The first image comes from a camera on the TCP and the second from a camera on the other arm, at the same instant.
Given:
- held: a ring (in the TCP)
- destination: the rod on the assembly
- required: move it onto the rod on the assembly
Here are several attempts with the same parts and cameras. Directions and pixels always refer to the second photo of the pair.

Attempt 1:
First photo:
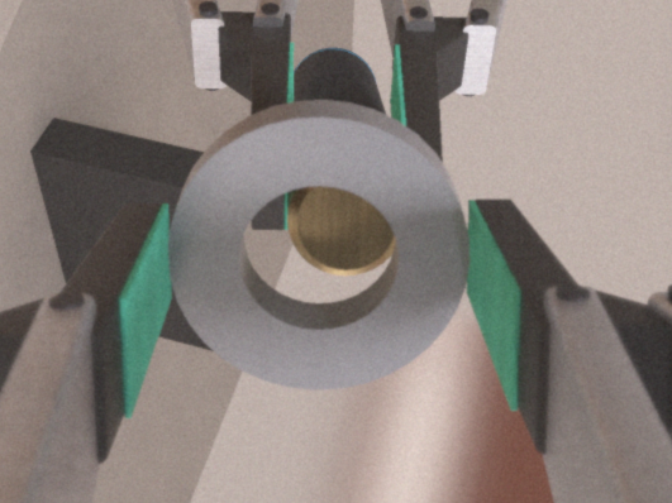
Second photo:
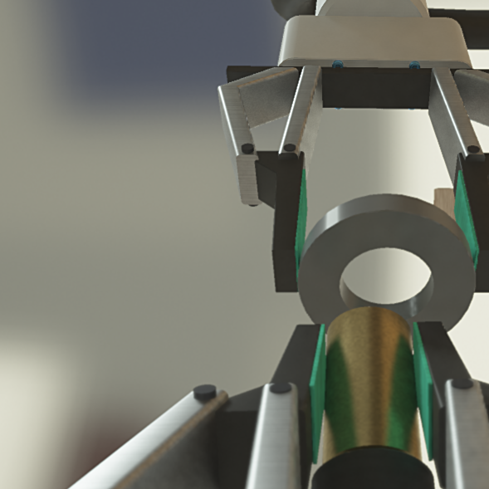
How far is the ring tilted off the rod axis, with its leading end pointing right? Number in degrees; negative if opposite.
-0.9

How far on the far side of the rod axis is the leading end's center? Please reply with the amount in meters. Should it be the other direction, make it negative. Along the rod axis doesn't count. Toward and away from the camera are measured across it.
-0.0025

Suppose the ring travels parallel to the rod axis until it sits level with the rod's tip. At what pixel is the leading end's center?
x=388, y=324

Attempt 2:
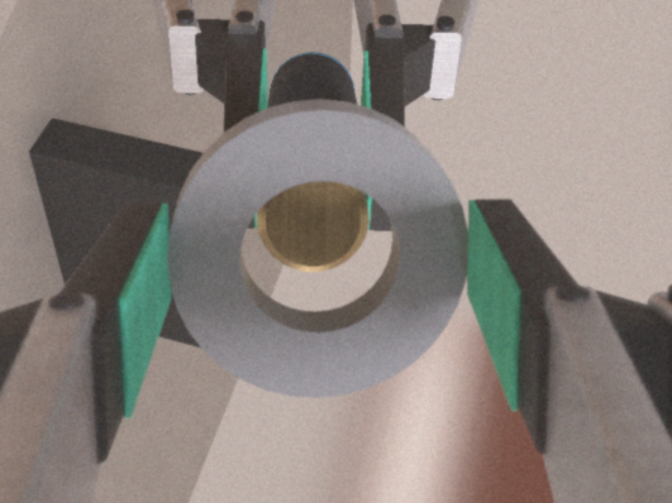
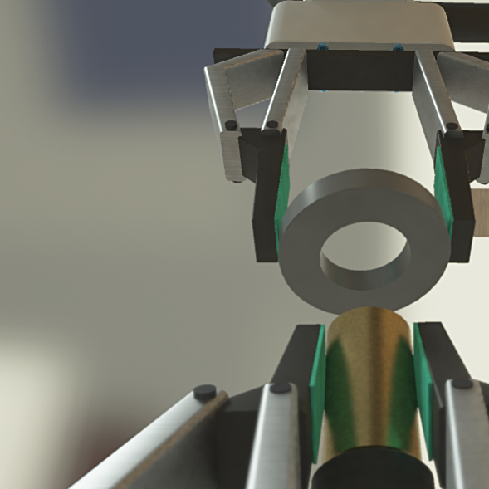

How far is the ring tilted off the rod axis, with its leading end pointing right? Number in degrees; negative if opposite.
3.5

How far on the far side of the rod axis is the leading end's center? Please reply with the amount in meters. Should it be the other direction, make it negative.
-0.0053

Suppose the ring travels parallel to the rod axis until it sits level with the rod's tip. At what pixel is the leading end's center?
x=366, y=318
